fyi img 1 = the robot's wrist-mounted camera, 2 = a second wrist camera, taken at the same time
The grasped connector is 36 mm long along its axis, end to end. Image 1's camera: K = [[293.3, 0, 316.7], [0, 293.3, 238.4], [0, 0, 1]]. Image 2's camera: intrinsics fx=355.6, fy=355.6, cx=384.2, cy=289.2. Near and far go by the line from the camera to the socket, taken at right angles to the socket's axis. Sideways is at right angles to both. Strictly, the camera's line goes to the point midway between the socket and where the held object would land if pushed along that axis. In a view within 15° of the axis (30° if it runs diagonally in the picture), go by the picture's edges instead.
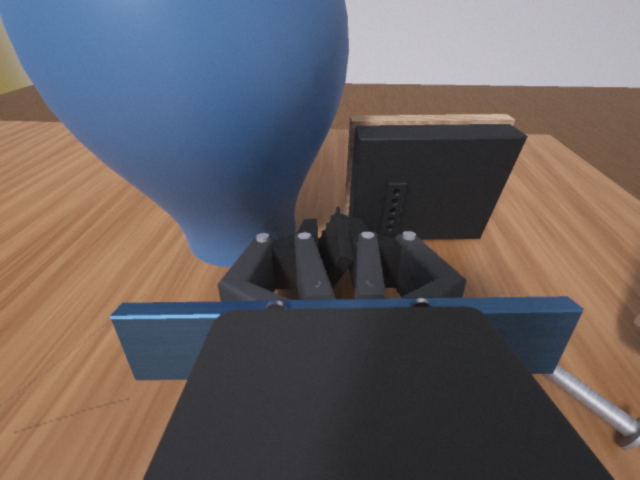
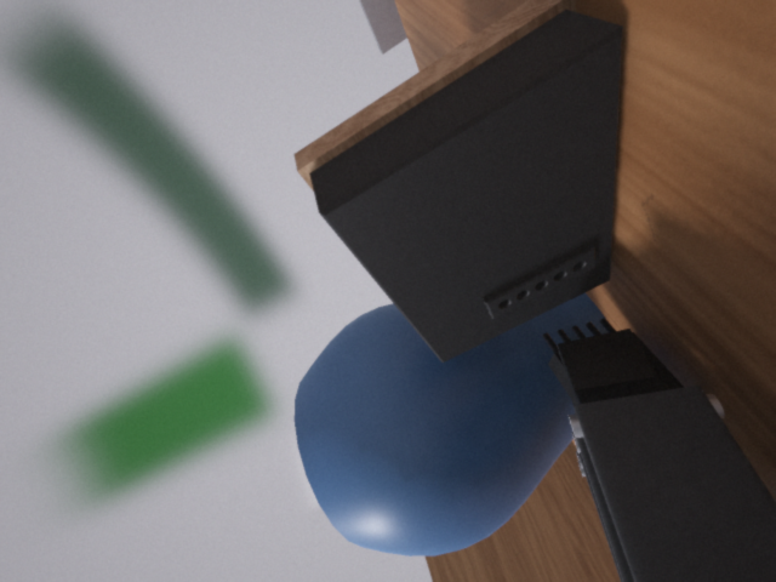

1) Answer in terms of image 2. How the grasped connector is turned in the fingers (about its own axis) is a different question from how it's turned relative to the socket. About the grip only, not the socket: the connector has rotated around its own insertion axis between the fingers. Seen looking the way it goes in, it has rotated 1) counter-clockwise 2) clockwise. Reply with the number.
2
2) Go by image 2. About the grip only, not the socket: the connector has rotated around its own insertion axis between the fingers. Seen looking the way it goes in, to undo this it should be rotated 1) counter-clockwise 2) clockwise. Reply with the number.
1
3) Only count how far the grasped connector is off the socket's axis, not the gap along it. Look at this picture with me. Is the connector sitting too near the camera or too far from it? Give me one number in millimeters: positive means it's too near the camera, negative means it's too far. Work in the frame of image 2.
-31.2 mm
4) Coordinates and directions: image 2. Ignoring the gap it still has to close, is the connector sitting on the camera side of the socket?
No
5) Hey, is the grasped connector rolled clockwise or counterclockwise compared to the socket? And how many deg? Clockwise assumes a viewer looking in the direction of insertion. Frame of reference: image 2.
Clockwise, 25°
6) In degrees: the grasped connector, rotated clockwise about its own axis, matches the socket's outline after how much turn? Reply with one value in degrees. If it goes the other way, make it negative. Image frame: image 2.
-25
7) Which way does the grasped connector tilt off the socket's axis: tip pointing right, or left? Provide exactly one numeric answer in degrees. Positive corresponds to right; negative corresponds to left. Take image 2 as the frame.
0
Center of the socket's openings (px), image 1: (392, 210)
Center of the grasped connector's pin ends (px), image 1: (328, 224)
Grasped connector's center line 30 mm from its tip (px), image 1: (331, 269)
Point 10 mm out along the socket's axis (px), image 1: (397, 223)
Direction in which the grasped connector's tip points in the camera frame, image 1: [-0.01, -0.65, 0.76]
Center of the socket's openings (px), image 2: (541, 285)
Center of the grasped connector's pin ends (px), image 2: (574, 327)
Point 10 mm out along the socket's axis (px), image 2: (564, 315)
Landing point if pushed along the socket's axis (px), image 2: (573, 327)
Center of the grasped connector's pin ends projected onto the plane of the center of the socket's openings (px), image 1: (328, 224)
